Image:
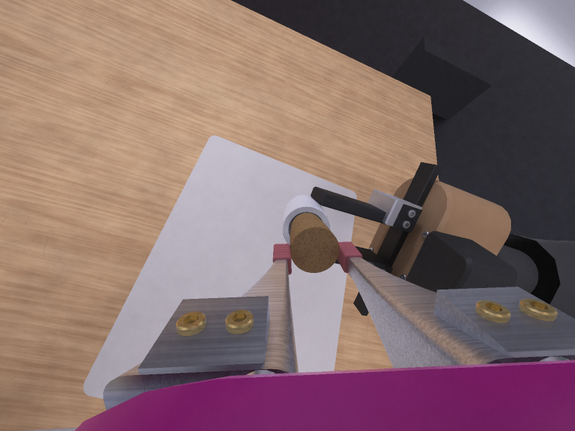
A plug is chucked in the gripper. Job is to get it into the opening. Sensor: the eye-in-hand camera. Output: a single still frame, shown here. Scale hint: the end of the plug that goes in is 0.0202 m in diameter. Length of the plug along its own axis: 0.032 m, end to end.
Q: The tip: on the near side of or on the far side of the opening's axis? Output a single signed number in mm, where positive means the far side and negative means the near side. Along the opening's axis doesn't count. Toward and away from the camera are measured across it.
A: -2.5

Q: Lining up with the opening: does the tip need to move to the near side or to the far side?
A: Far side

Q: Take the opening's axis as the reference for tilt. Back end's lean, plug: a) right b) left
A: a

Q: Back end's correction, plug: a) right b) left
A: b
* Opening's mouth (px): (306, 229)
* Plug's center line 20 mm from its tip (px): (311, 240)
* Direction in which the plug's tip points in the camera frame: [-0.03, -0.26, 0.97]
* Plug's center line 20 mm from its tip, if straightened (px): (309, 240)
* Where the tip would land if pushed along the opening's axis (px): (306, 225)
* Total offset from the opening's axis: 2.6 mm
